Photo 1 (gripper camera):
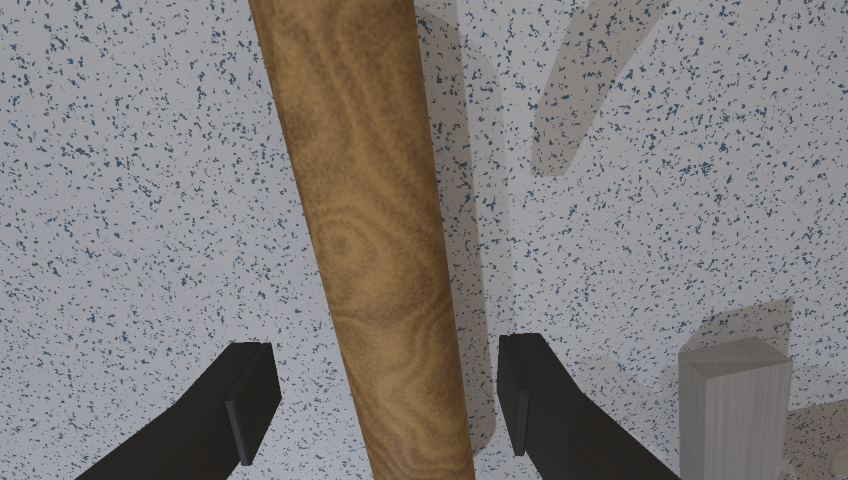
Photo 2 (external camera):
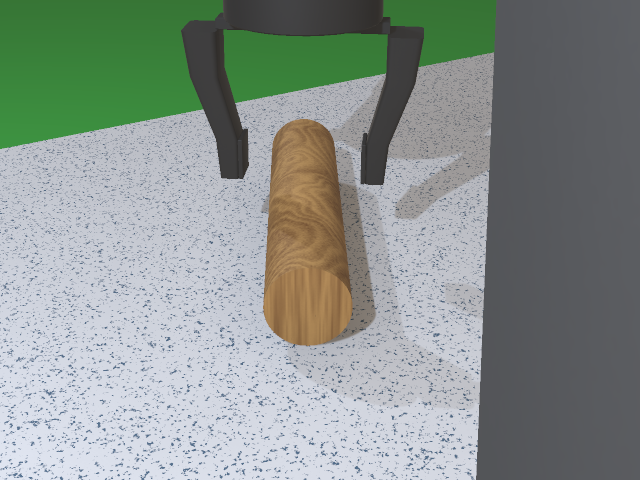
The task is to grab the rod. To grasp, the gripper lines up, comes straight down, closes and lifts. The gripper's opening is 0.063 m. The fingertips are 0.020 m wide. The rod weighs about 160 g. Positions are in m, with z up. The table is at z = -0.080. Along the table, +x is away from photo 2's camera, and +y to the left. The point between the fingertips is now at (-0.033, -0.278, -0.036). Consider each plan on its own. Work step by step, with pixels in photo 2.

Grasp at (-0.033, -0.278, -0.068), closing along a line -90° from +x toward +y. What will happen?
Open fingertips: (248, 228) and (361, 228)
Their height above the table: 0.012 m
Way in: clear.
The fingers overlap it by 0.029 m from their tips.
Width at the pads: 0.041 m
Once gripped, the pads press on it head-on.
Weight: about 160 g
Center of mass: (305, 214), 0.000 m horizontally from the middle of where it's gripped
The pads can hold that.
Answer: It's held firmly, and lifts cleanly.

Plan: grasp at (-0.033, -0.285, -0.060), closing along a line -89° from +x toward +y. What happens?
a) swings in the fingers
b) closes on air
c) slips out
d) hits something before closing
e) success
Open fingertips: (260, 215) and (373, 214)
Their height above the table: 0.020 m
Way in: clear.
The fingers overlap it by 0.021 m from their tips.
Width at the pads: 0.040 m
Once gripped, the pads press on it head-on.
Weight: about 160 g
Center of mass: (305, 214), 0.001 m horizontally from the middle of where it's gripped
The pads can hold that.
Answer: e

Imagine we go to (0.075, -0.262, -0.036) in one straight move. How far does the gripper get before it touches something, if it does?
Path of the gripper's tip: (303, 175) to (282, 112)
Height above the table: 0.044 m to 0.044 m
Nothing is in the way.
Answer: All the way

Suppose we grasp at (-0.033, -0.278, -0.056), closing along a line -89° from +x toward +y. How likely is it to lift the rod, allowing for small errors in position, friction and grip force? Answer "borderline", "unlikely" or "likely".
Open fingertips: (247, 209) and (361, 209)
Their height above the table: 0.024 m
Way in: clear.
The fingers overlap it by 0.017 m from their tips.
Width at the pads: 0.039 m
Once gripped, the pads press on it about 15° from head-on.
Weight: about 160 g
Center of mass: (305, 214), 0.000 m horizontally from the middle of where it's gripped
The pads can hold that.
Answer: likely

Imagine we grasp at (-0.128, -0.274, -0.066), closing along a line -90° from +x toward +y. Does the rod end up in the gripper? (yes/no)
Open fingertips: (225, 309) and (360, 310)
Their height above the table: 0.014 m
Way in: clear.
The fingers overlap it by 0.027 m from their tips.
Width at the pads: 0.040 m
Once gripped, the pads press on it head-on.
Weight: about 160 g
Center of mass: (305, 214), 0.098 m horizontally from the middle of where it's gripped
The pads can hold that.
Answer: yes

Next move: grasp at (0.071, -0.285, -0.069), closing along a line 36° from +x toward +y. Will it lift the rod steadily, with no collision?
Open fingertips: (289, 148) and (345, 177)
Their height above the table: 0.011 m
Way in: a finger hits the rod at (334, 155).
Answer: No
